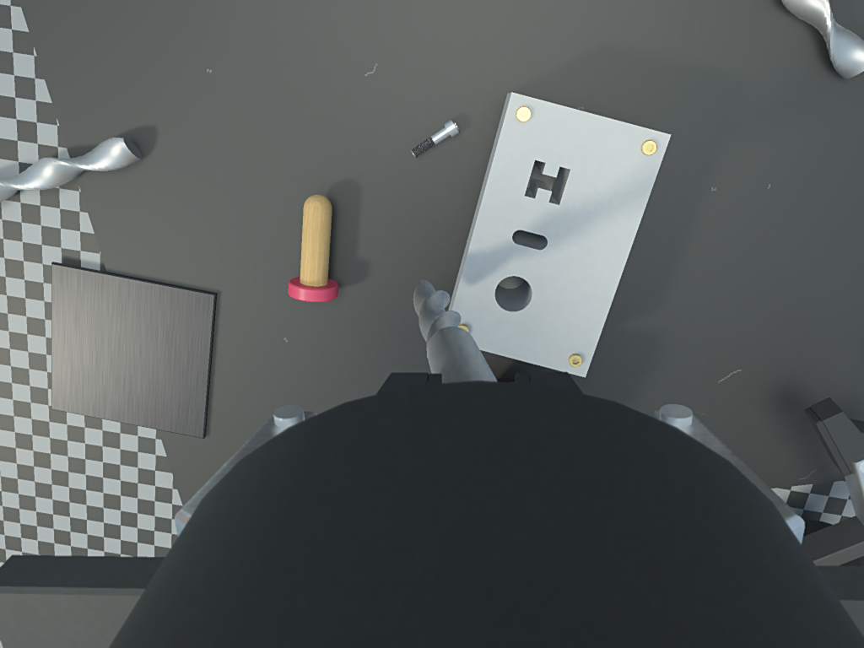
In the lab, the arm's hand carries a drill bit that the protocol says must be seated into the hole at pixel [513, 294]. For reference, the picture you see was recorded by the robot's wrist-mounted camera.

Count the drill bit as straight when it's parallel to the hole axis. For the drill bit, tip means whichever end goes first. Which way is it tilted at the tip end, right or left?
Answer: left
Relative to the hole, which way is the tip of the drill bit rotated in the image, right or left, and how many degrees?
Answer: Left, 8 degrees
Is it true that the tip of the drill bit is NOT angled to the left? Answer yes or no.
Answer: no
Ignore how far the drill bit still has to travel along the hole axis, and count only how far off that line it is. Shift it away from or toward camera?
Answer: Away
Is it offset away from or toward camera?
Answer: Toward
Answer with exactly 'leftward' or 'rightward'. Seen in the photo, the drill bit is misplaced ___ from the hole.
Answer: leftward
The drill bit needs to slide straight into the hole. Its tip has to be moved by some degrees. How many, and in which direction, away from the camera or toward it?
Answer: 5 degrees, toward the camera.
